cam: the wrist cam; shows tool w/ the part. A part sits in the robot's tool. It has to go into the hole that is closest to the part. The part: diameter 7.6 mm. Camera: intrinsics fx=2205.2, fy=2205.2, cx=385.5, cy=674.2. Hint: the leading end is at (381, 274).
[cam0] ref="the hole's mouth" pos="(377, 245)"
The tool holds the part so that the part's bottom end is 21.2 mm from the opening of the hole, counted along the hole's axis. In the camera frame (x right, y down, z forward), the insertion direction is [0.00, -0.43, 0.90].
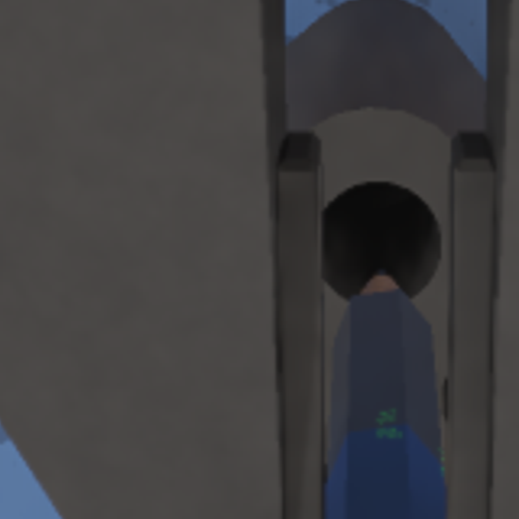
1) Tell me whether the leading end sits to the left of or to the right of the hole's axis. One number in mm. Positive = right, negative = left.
0.4
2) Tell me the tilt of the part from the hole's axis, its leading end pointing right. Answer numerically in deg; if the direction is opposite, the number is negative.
-0.4
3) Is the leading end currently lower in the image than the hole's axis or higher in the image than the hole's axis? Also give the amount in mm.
3.0 mm higher
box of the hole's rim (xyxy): [313, 181, 441, 308]
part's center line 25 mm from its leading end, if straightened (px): (380, 366)
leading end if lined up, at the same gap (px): (376, 310)
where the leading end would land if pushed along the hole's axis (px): (381, 213)
